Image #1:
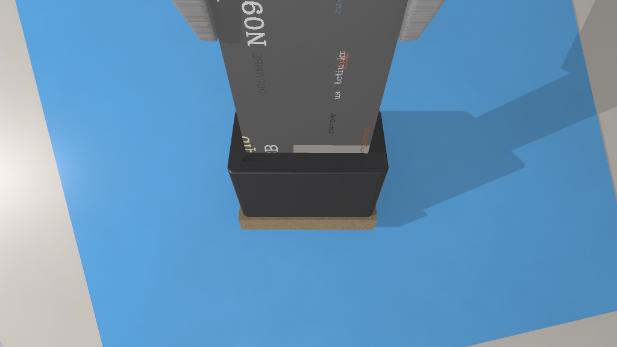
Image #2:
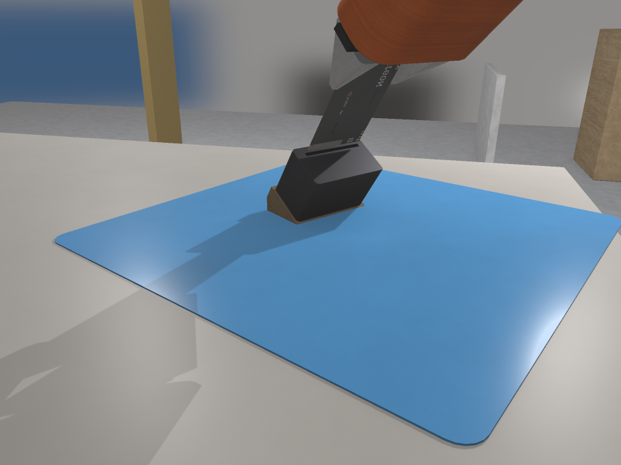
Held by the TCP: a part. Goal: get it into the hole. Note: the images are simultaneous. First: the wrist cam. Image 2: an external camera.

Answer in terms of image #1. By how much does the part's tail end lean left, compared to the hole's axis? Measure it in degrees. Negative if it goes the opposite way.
0

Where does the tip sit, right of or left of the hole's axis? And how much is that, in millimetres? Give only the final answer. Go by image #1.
1.1 mm right

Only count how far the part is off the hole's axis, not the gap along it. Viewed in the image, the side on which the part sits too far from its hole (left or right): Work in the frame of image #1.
Right

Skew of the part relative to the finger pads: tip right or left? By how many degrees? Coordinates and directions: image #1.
1° left

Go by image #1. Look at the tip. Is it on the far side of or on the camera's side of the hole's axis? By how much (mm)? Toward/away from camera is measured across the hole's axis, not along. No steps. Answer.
0.0 mm
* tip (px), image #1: (307, 152)
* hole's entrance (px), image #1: (304, 158)
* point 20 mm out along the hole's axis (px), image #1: (304, 130)
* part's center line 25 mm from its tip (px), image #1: (307, 114)
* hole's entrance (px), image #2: (333, 149)
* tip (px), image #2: (334, 145)
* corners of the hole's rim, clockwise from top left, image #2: (304, 153), (357, 143), (359, 146), (306, 156)
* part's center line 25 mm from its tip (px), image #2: (345, 121)
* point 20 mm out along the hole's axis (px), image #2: (342, 131)
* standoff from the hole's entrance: 4.8 mm
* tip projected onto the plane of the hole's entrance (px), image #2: (331, 149)
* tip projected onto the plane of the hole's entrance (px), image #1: (307, 158)
